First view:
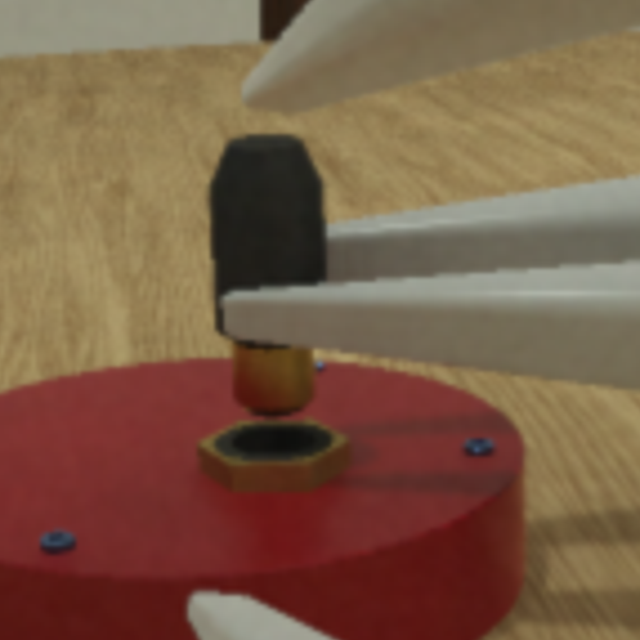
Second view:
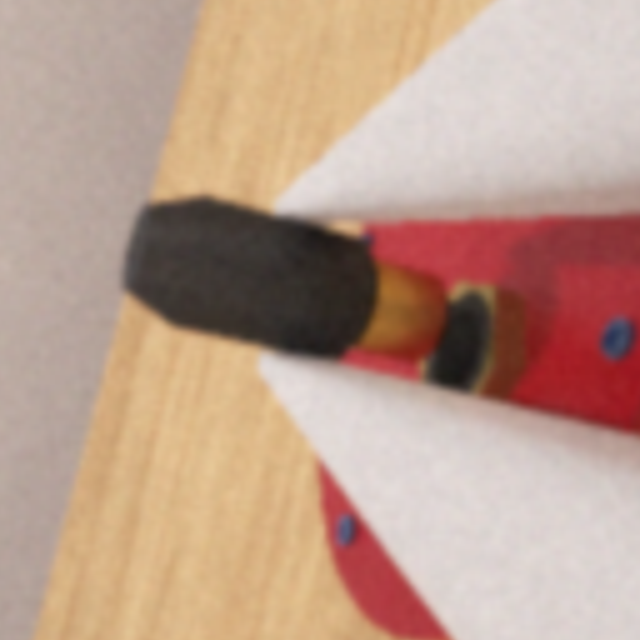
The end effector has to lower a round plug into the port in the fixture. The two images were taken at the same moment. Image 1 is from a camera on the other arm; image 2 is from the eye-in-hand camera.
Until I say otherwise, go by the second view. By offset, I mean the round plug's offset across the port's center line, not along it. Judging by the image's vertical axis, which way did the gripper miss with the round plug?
Up
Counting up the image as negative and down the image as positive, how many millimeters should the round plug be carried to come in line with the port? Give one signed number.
+3.7 mm
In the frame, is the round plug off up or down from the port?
up
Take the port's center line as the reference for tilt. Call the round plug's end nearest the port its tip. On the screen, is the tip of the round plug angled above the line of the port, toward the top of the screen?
Yes
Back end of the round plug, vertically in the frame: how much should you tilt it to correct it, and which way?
3°, up
